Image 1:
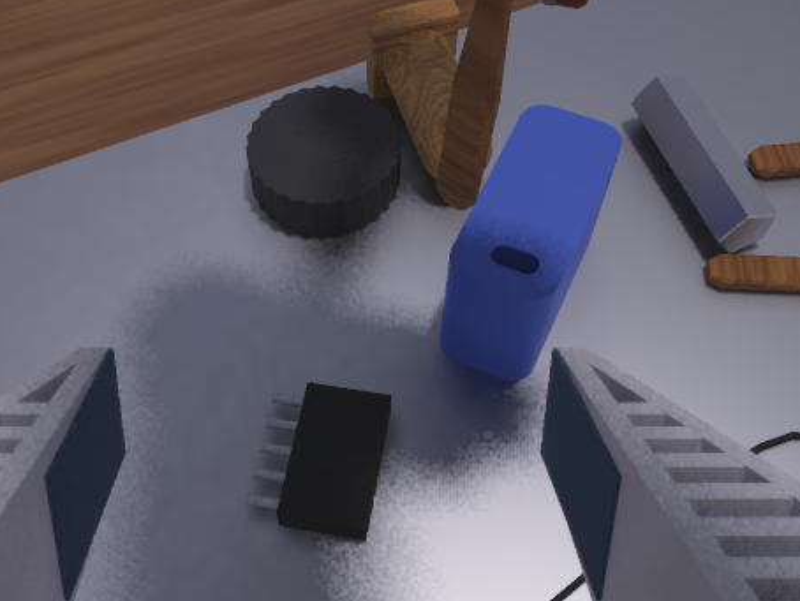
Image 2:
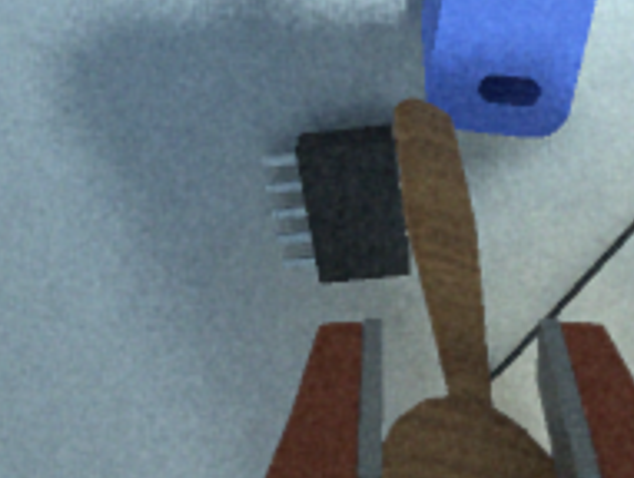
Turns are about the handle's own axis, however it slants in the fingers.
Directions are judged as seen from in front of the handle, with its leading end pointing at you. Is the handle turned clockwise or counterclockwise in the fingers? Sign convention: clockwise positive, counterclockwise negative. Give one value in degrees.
-24

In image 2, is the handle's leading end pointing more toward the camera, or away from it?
away
